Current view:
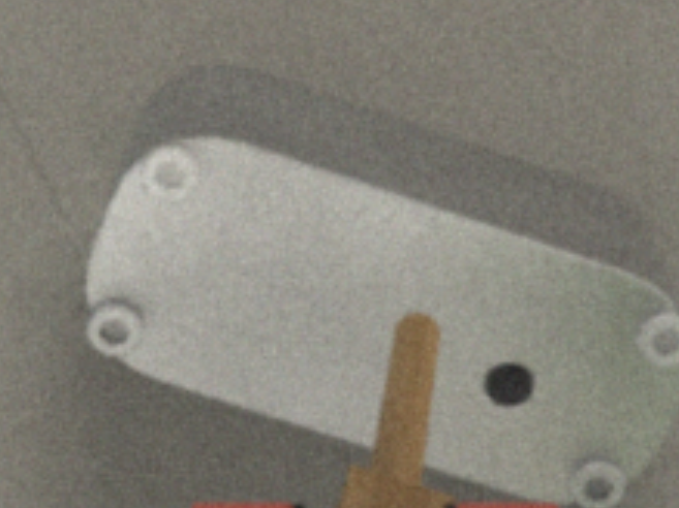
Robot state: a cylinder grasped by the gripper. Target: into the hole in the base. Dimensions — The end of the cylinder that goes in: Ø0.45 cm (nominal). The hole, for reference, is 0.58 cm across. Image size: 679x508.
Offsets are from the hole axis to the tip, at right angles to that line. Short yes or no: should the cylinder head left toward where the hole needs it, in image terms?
No
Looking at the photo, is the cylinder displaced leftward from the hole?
Yes
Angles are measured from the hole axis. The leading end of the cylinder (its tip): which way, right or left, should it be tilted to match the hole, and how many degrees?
Left, 5°
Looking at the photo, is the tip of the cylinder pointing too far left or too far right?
It's pointing too far right.
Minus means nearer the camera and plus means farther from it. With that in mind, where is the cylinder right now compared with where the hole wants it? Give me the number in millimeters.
-20.3 mm
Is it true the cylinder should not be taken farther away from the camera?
No
